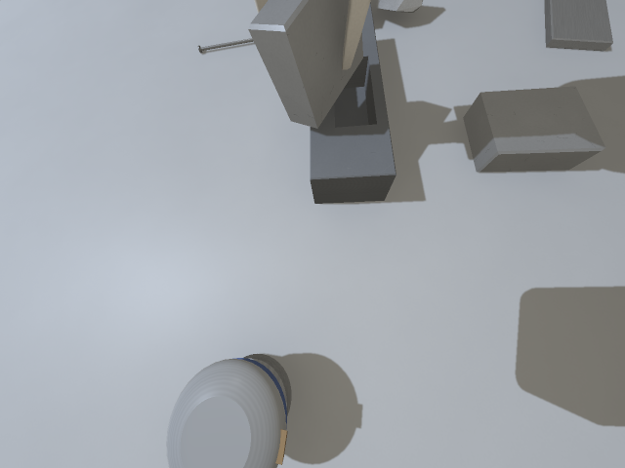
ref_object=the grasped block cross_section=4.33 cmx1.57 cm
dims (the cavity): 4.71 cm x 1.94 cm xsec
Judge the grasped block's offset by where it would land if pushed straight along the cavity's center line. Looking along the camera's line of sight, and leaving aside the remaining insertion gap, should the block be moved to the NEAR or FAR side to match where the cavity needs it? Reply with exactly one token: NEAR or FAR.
FAR

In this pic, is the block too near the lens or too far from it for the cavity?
Too near

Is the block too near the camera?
Yes

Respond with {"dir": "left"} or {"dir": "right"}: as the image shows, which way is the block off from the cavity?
{"dir": "left"}

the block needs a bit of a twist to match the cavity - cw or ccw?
ccw

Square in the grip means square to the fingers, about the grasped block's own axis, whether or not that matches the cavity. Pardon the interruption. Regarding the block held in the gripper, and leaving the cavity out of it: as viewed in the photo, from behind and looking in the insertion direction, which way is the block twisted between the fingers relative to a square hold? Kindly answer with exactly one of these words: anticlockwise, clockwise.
clockwise

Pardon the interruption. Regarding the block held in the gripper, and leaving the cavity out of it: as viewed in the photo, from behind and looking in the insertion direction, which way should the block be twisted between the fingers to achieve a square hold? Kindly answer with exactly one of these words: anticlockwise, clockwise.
anticlockwise

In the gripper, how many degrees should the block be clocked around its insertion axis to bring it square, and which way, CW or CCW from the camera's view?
32° CCW

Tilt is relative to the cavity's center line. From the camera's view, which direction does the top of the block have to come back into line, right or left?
Right

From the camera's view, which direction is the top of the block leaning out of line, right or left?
Left
